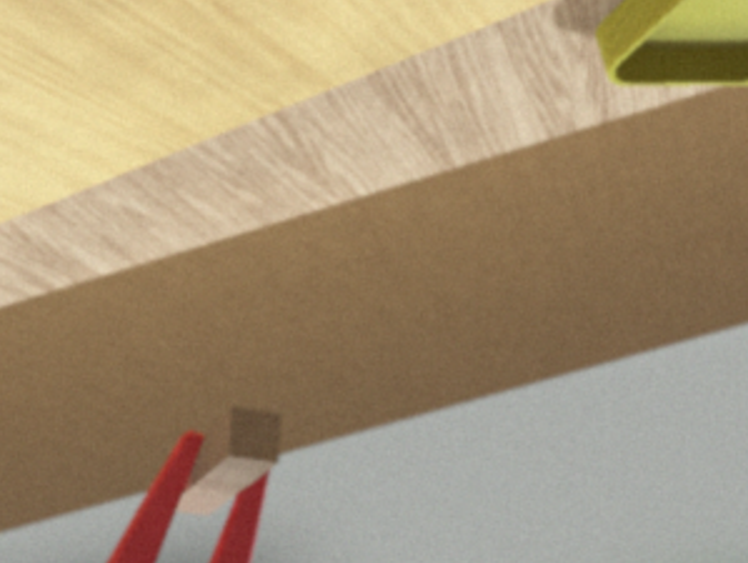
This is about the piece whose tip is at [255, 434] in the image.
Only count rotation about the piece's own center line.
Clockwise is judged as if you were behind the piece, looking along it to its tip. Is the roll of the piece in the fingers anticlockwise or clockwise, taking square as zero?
clockwise
